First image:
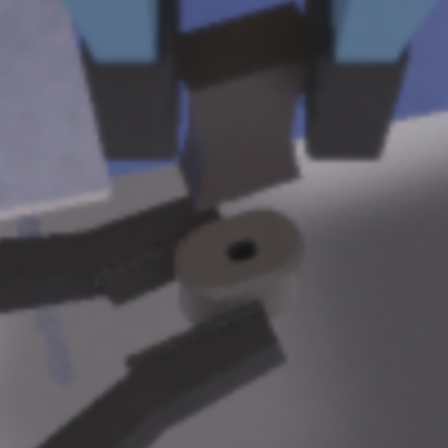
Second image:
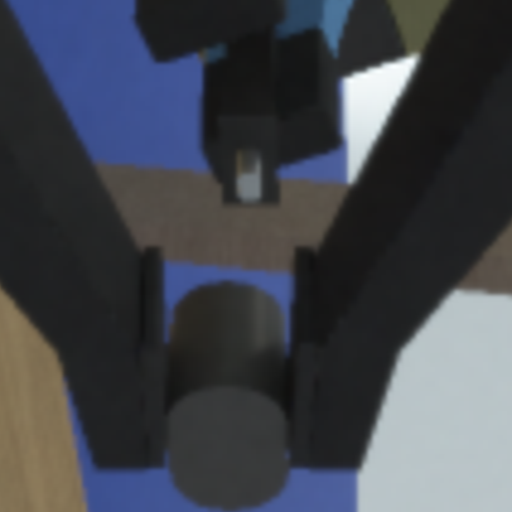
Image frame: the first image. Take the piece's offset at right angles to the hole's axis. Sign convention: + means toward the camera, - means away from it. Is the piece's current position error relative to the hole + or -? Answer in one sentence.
The error is +.

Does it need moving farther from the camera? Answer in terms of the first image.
Yes.
